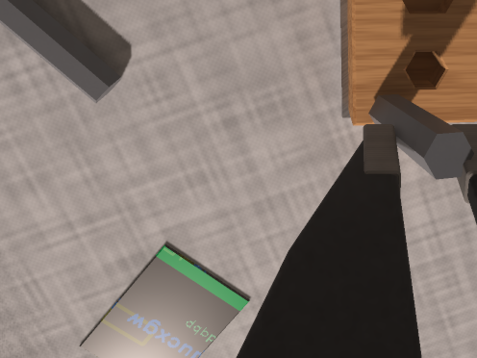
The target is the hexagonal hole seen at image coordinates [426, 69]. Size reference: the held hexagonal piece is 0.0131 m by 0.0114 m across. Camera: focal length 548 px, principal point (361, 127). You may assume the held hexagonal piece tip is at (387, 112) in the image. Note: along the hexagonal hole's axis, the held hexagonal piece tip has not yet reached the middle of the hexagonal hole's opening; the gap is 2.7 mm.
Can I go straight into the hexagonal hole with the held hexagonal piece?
No. Swing the held hexagonal piece's tail end 9 degrees left, pivoting on its tip. Move the held hexagonal piece 12.7 mm right and 13.0 mm up in the image. Then guide it straight in.
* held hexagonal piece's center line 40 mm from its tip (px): (435, 145)
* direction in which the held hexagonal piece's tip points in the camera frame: [-0.26, -0.24, 0.94]
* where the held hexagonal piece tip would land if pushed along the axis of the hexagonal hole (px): (386, 109)
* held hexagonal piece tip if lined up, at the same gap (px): (427, 71)
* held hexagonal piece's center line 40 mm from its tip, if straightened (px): (410, 151)
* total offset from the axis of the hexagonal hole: 18.2 mm
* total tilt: 10 degrees
